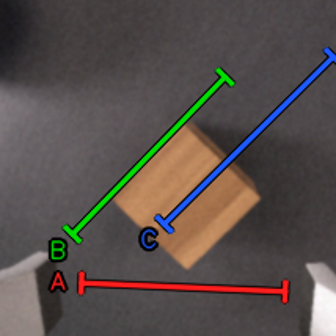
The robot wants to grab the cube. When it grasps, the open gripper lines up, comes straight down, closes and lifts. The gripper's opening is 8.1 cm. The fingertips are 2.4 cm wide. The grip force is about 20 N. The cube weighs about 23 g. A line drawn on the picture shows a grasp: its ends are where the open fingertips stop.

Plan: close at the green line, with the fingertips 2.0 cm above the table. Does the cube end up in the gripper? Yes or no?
Yes
